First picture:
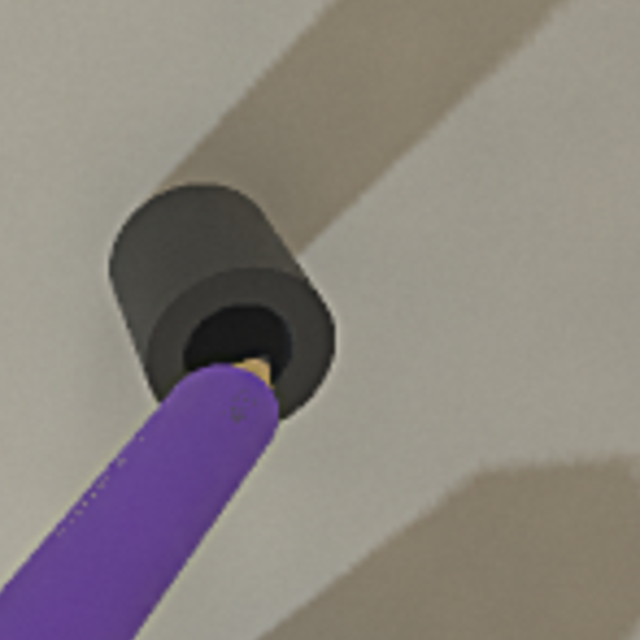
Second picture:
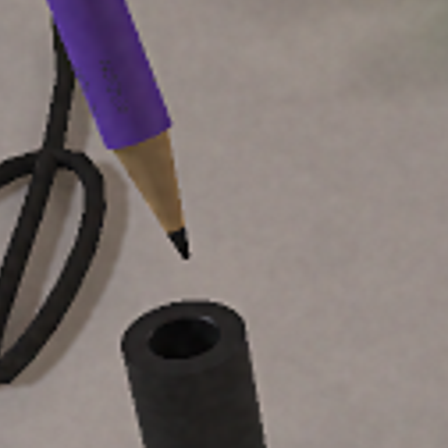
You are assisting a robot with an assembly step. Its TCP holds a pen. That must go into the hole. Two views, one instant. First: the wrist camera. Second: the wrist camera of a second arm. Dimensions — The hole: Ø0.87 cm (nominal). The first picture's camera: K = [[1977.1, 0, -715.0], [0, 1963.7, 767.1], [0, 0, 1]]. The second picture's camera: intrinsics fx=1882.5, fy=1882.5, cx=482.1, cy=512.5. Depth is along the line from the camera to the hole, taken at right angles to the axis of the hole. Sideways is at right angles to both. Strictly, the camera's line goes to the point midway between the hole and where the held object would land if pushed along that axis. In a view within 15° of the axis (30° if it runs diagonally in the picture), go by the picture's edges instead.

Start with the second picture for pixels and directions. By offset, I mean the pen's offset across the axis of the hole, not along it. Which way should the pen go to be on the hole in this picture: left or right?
left
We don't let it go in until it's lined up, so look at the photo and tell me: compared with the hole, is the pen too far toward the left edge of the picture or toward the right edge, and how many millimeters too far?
Toward the right edge, 2.2 mm
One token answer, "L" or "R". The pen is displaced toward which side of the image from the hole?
R
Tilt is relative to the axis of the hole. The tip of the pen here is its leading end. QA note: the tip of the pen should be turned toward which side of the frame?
Left
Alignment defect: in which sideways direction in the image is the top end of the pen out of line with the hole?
Left
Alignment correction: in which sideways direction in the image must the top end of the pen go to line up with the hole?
Right
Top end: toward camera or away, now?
away
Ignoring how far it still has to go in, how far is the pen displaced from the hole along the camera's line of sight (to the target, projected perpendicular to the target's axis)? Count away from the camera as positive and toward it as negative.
+1.2 mm
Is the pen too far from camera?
Yes
